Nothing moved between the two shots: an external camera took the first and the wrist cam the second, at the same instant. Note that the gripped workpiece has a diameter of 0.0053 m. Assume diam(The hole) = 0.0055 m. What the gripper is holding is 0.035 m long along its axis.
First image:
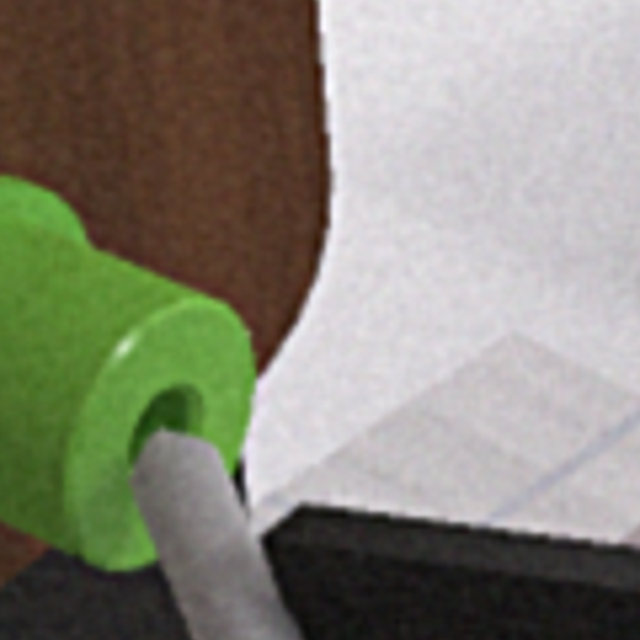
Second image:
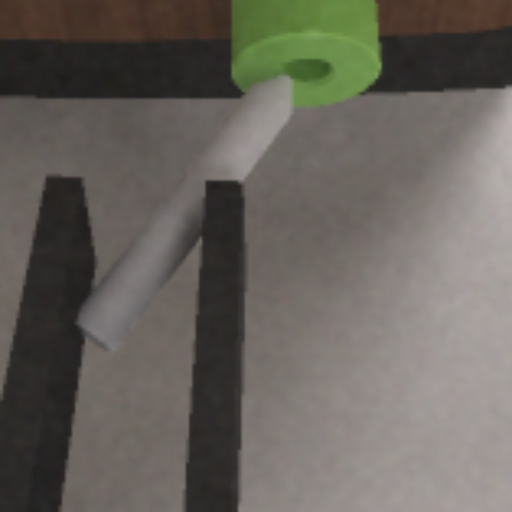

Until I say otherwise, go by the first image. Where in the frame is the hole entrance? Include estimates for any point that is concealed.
(166, 437)
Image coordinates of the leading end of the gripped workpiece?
(160, 440)
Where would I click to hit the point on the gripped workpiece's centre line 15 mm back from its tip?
(233, 606)
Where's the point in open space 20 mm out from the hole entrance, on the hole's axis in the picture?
(445, 562)
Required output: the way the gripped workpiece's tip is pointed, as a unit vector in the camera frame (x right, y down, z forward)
[-0.35, -0.63, 0.69]
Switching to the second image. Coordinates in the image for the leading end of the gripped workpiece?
(287, 78)
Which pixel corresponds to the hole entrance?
(306, 73)
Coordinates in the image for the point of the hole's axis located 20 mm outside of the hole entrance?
(313, 242)
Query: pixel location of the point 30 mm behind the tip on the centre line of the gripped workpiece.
(121, 298)
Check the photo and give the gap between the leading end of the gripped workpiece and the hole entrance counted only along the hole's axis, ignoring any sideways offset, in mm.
1.6 mm
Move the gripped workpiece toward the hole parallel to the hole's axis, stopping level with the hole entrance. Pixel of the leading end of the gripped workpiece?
(286, 65)
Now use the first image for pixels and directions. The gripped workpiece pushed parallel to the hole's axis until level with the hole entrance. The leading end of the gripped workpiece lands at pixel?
(138, 430)
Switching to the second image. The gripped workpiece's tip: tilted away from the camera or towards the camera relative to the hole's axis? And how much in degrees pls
Towards, 1°
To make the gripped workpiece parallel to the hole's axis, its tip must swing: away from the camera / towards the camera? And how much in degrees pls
Away, 1°
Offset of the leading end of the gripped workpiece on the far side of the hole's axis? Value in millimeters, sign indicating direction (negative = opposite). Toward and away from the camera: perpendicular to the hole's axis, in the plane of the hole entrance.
-1.9
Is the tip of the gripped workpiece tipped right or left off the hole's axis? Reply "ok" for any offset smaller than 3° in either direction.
Right
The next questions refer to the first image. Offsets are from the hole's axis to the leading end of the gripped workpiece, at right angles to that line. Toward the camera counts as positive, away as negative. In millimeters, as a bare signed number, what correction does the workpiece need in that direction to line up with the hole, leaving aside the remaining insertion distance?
-2.9
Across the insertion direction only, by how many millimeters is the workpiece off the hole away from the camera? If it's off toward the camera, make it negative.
-2.9 mm
